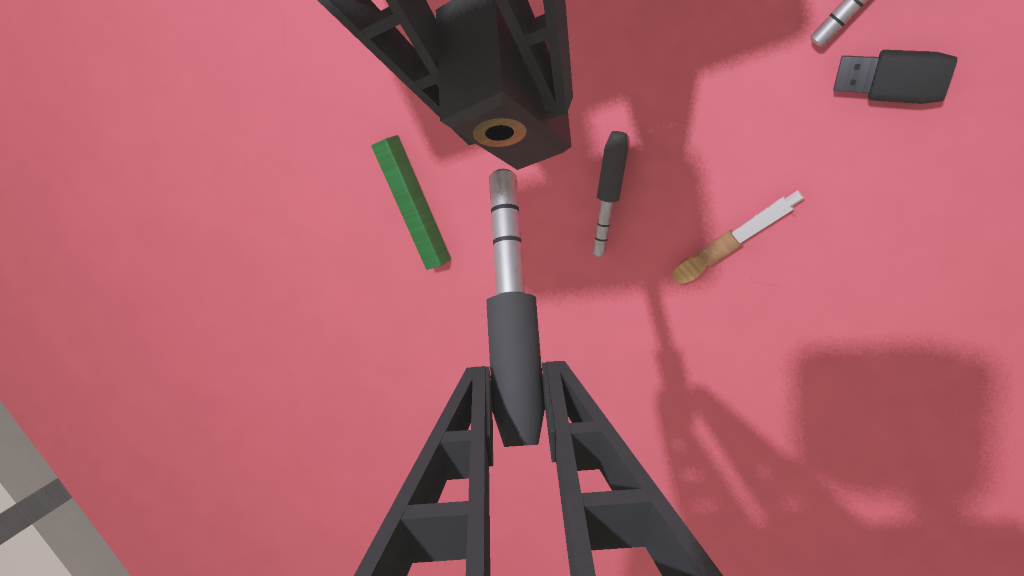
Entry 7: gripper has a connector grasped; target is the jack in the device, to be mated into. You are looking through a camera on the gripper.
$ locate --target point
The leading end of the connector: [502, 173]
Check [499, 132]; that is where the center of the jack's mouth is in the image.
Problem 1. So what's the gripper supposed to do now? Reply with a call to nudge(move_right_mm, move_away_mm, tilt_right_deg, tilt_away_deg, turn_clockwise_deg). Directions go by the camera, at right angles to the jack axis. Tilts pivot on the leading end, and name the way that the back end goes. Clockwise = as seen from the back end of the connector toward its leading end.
nudge(0.0, 0.0, 0, 0, 0)
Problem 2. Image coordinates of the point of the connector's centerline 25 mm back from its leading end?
[509, 277]
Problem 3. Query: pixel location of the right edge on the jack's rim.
[514, 131]
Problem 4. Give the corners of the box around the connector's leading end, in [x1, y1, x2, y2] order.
[492, 168, 511, 177]
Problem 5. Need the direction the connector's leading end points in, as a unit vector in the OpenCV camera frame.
[-0.07, -0.96, 0.26]
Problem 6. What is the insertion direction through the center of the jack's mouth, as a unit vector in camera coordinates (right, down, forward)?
[-0.07, -0.96, 0.26]
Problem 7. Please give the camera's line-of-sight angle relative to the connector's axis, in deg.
63.1
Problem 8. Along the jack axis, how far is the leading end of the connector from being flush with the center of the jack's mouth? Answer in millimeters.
10 mm
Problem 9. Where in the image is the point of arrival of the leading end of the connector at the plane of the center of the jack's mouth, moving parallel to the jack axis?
[499, 132]
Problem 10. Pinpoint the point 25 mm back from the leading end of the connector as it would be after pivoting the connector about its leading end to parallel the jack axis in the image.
[509, 277]
